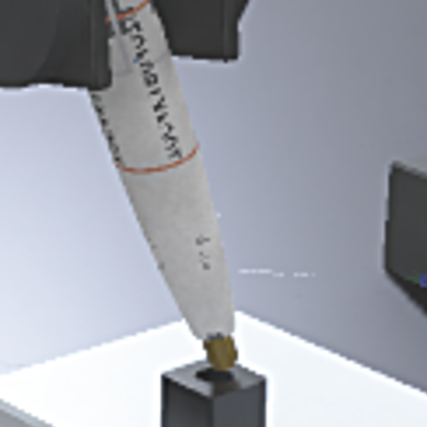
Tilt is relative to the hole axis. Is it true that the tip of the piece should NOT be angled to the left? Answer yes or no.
no
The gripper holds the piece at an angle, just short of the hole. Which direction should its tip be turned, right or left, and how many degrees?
Left, 17.5 degrees
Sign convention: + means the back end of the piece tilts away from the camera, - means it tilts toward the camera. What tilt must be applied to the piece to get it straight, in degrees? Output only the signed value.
+11.4
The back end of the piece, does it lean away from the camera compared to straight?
No
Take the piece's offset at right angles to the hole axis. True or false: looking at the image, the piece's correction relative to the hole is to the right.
False
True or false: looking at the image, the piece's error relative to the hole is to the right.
True
